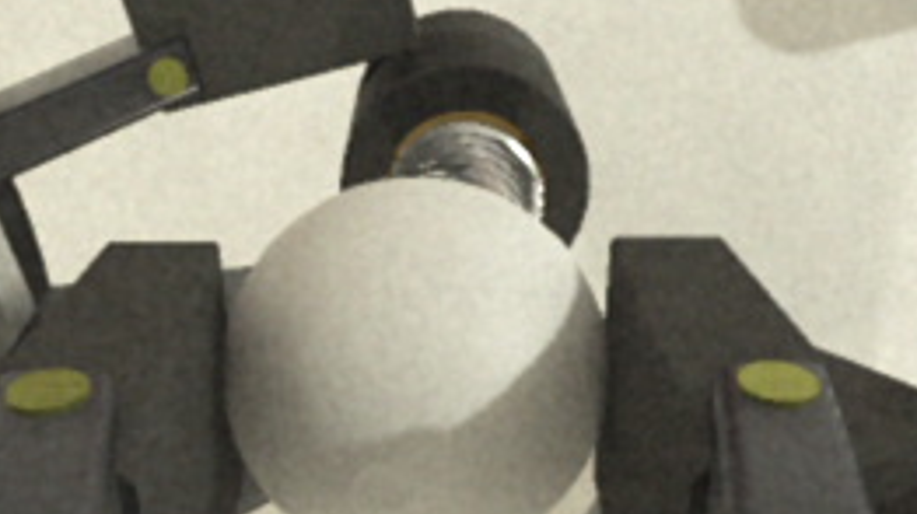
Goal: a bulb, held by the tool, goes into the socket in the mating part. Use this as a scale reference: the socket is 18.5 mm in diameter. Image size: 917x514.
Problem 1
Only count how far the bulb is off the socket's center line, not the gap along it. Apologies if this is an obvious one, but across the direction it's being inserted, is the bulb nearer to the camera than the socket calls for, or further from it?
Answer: nearer
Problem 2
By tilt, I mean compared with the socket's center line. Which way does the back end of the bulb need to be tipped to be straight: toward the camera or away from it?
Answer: The back end needs to be tipped toward the camera.
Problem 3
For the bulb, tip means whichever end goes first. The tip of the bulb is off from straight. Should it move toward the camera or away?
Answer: away
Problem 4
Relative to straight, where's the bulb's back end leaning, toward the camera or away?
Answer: It's leaning away from the camera.
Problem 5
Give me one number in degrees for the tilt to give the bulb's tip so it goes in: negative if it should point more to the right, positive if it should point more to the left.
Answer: +9°
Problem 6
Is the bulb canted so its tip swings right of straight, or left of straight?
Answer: Right
